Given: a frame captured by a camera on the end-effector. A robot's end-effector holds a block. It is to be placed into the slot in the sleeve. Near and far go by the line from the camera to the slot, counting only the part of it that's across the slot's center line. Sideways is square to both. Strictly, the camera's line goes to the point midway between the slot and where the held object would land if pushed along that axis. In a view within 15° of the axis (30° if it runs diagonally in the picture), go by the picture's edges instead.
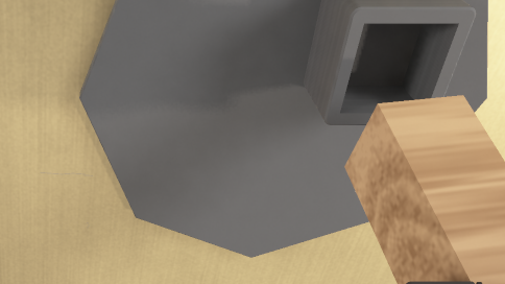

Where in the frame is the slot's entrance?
(396, 70)

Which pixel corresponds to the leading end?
(398, 129)

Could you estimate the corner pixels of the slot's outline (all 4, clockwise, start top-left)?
(364, 23), (458, 23), (425, 113), (339, 113)

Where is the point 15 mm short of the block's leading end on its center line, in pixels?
(436, 199)

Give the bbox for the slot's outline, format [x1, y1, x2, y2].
[339, 23, 458, 113]

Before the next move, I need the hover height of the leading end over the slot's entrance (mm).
7.5

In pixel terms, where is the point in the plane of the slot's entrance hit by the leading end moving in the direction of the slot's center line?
(384, 109)

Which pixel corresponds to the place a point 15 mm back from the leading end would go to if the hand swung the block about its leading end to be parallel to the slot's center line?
(434, 177)

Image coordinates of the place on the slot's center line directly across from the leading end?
(412, 89)

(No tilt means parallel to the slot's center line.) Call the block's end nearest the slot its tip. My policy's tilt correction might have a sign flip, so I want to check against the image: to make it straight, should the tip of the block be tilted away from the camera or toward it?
The tip should be tilted away from the camera.

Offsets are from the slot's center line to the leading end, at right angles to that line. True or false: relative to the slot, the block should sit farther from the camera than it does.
False

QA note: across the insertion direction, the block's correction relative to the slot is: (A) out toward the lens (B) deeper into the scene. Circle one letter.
A
